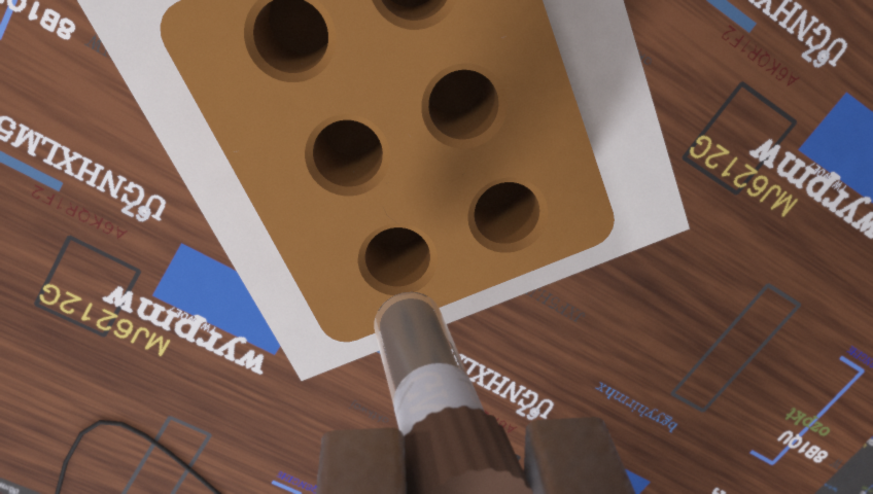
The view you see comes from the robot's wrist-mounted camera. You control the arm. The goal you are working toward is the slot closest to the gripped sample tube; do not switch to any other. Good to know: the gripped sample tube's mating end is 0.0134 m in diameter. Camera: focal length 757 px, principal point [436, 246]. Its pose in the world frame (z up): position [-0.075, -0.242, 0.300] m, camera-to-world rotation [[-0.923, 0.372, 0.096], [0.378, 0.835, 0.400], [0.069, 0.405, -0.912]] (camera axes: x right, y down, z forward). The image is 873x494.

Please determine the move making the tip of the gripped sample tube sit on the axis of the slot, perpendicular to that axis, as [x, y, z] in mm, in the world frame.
[-0.4, -4.6, 0.0]

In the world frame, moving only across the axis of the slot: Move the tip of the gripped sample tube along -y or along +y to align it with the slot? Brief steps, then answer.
Move right ≈ -1.2 mm, along [-0.94, 0.35, 0.00]
Move farther from the camera ≈ -4.4 mm, along [0.35, 0.94, 0.00]
y: -1.2 × 0.35 + -4.4 × 0.94 = -4.6 mm
=> -y

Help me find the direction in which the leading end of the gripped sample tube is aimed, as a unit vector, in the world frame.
[0.12, -0.05, -0.99]

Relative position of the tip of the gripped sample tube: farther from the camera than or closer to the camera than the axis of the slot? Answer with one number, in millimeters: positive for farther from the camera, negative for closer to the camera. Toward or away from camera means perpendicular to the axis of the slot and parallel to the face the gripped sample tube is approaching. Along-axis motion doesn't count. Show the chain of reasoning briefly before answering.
Leading end at [407, 320], slot at [397, 260]
Gap along the axis ≈ 18.5 mm
Pushed straight in, it lands at [404, 278]
Its miss has a component of 18.4 px farther from the camera
Scale that way ≈ 4.15 px/mm
Offset = 18.4 / 4.15 = 4.4 mm
=> +4.4

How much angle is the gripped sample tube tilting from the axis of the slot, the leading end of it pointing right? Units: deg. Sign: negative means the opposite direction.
-8

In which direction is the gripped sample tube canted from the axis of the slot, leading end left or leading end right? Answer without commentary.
Left
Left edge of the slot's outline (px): [365, 262]
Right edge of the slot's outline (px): [430, 258]
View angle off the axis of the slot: 25°
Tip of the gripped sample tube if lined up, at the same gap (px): [400, 300]
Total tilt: 8°
